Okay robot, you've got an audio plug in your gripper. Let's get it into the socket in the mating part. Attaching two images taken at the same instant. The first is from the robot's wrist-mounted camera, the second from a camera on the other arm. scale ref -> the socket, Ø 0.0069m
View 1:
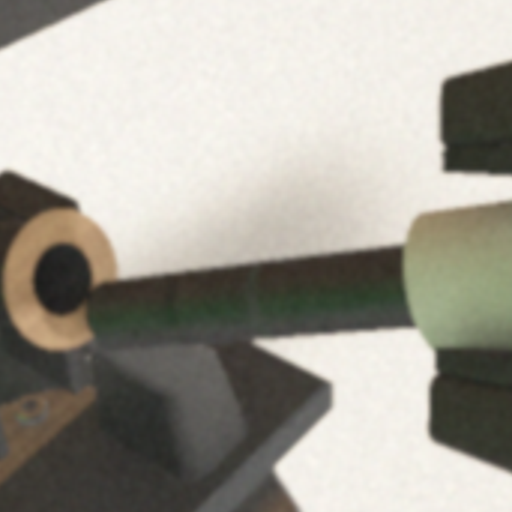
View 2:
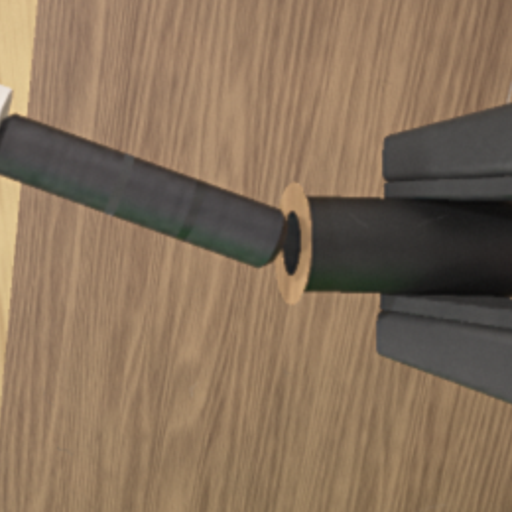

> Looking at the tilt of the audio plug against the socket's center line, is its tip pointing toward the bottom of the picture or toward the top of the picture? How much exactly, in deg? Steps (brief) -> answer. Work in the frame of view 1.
Tip at (100,316)
30 mm back along its center line: (435,283)
If it were straight, that would be at (375,358)
The difference has a component of 83.3 px toward the top of the picture
At about 14.17 px/mm, that's 83.3 / 14.17 = 5.9 mm
Its back end leans asin(5.9 / 30) = 11° that way, so its tip points toward the bottom of the picture
=> 11 degrees down
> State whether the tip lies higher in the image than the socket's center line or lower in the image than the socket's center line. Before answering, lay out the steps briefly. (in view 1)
Tip at (100,316), socket at (62,279)
Gap along the axis ≈ 2.6 mm
Pushed straight in, it lands at (82,313)
Its miss has a component of 31.7 px toward the bottom of the picture
Scale that way ≈ 10.89 px/mm
Offset = 31.7 / 10.89 = 2.9 mm
=> Lower
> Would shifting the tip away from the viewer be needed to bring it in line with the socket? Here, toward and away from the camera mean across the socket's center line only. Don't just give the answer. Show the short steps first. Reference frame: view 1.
View 1: tip at (100,316), socket at (62,279)
View 2: tip at (277,242), socket at (291,243)
Let g be the gap along the axis, d the offset away from view 1's camera, and s the offset downward in view 1
s ≈ 2.9 mm
In view 1 it looks 3.7 mm out along the axis: 0.6 g + 0.8 d - 0.02 s = 3.7
In view 2 it looks 1.3 mm out along the axis: 0.96 g - 0.19 d - 0.21 s = 1.3
Solving: g = 2.5 mm, d = 2.8 mm
=> No
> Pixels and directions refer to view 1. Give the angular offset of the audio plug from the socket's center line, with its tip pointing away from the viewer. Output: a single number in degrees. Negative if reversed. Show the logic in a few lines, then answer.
If it were straight, the audio plug would be seen about 39° from end-on
It's seen about 54° from end-on
Its back end leans 54 - 39 = 15° away from the viewer, so its tip points toward the viewer
=> -15
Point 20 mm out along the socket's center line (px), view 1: (219,296)
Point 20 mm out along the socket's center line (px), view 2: (101,238)
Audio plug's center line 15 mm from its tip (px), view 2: (137,191)
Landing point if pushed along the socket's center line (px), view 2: (303,242)
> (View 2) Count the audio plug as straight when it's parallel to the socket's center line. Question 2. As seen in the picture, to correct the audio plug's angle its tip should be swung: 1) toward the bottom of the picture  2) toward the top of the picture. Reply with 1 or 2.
2
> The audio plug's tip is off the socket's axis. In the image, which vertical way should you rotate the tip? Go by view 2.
Up
